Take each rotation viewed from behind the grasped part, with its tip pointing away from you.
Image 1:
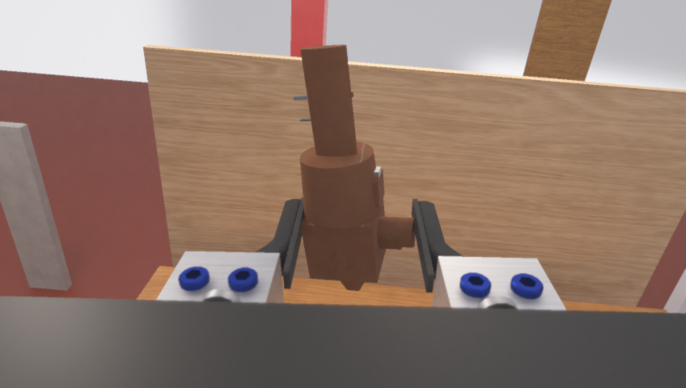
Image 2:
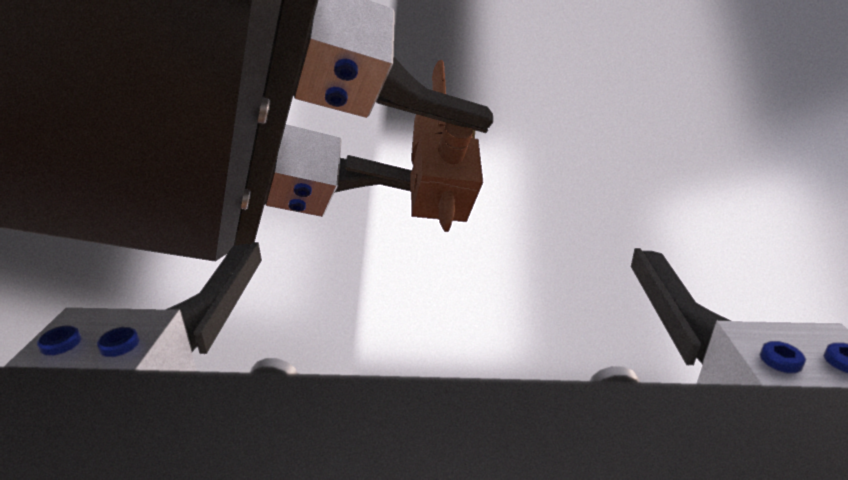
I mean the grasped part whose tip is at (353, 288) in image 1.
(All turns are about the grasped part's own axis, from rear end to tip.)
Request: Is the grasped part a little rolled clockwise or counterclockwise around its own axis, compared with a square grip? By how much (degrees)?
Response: 11 degrees clockwise
